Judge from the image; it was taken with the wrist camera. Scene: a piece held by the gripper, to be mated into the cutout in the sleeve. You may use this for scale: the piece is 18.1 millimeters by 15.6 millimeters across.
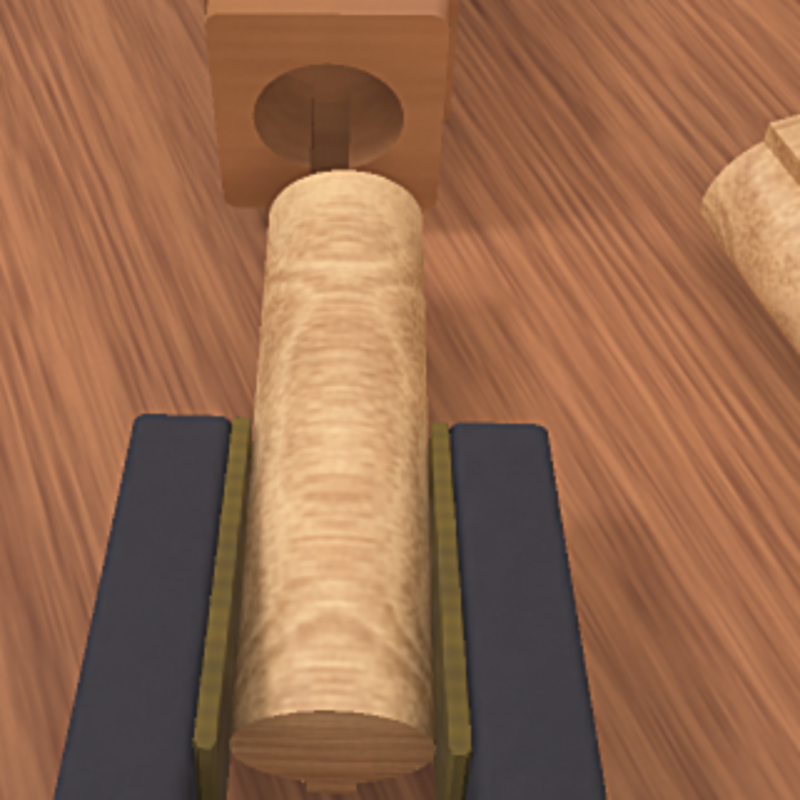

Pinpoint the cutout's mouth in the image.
x=328, y=119
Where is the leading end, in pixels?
x=345, y=222
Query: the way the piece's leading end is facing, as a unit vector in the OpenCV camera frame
[0.02, -0.74, 0.67]
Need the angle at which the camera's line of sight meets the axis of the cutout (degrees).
45
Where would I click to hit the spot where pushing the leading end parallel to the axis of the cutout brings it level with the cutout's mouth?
x=347, y=146
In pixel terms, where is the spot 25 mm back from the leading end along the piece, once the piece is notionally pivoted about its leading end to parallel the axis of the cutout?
x=340, y=437
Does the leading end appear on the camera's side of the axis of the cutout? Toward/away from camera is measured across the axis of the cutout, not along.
no
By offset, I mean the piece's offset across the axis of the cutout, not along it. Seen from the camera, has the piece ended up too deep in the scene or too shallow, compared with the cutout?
Too deep
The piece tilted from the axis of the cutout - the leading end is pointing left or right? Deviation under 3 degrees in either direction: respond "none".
none
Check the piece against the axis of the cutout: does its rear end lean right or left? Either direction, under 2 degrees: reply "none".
none
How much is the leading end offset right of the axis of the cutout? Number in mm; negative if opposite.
2
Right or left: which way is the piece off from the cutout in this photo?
It's off to the right.
